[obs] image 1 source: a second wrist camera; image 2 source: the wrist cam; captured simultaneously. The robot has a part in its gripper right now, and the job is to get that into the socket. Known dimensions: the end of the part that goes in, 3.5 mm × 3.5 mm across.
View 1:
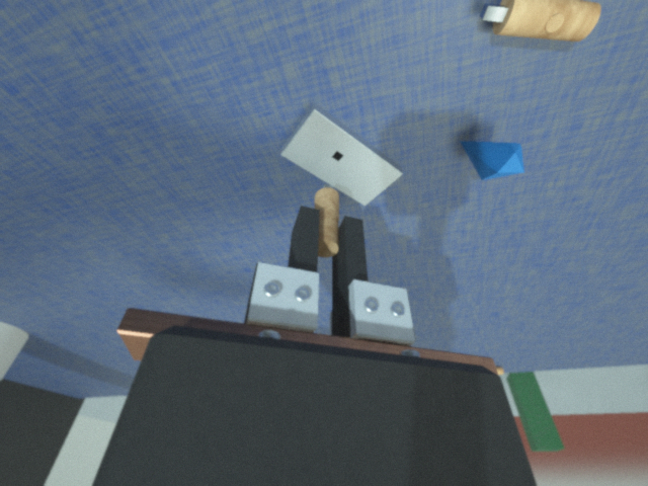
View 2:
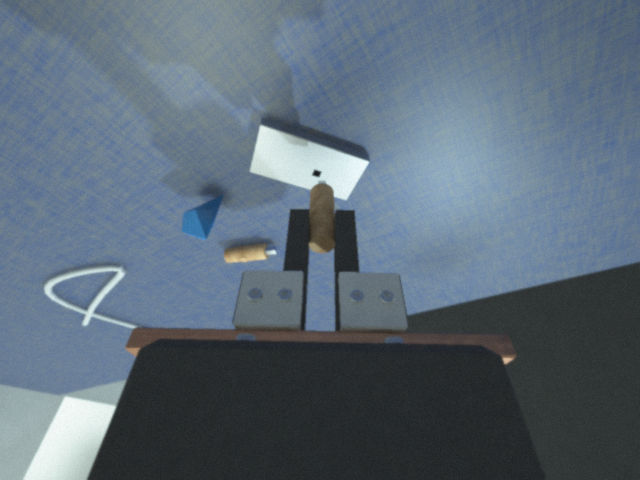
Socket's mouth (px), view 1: (337, 156)
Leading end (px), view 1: (327, 187)
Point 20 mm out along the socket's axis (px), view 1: (338, 185)
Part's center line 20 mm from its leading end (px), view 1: (326, 221)
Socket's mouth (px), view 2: (316, 173)
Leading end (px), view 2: (322, 183)
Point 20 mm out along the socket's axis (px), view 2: (315, 202)
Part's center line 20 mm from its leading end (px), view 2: (322, 217)
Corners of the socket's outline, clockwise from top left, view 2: (314, 169), (322, 171), (319, 177), (311, 175)
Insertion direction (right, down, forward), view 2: [0.02, -0.77, 0.64]
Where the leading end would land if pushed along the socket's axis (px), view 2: (322, 162)
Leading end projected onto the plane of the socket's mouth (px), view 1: (327, 166)
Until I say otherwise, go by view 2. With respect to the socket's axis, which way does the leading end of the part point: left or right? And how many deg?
1 degree left
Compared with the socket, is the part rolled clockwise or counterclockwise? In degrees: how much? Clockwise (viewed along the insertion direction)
Can't tell exactly from this view: somewhere between 4 degrees clockwise and 30 degrees counterclockwise. I'd look again from closer, or from another side.
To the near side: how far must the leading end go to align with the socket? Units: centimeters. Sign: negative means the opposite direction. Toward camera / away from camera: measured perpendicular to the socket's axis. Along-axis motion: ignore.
-0.66
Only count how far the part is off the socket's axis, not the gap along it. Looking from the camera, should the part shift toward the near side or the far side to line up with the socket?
Far side
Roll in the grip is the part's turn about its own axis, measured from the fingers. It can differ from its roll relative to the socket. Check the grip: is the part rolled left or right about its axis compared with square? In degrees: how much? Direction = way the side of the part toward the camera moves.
Hard to tell from this view: probably between 19 degrees left and 16 degrees right. I'd look again from closer, or from another side.
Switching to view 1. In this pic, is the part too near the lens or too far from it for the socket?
Too far
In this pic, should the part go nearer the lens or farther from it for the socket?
Nearer
